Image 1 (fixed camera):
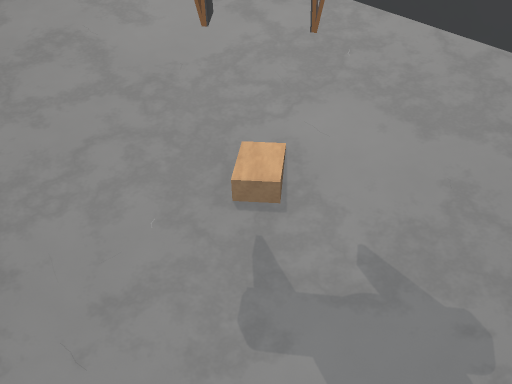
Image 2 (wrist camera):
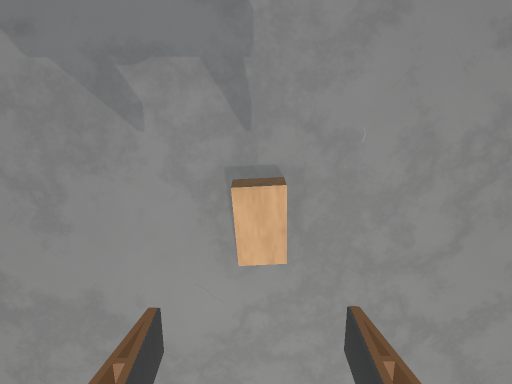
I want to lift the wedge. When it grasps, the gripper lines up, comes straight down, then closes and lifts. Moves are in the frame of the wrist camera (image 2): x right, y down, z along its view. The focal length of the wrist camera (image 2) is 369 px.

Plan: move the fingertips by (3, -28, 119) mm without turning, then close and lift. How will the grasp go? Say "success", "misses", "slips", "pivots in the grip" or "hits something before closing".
success

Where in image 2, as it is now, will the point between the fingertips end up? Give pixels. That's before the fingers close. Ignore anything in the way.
(258, 218)

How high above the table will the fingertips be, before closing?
12 mm

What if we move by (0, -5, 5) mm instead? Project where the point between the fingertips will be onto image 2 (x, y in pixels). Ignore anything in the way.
(254, 307)

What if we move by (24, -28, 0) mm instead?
(326, 243)

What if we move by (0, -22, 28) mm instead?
(254, 249)

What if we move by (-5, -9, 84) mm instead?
(245, 257)

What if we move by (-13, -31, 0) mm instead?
(215, 233)

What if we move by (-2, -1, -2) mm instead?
(249, 329)

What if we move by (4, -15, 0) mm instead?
(266, 282)
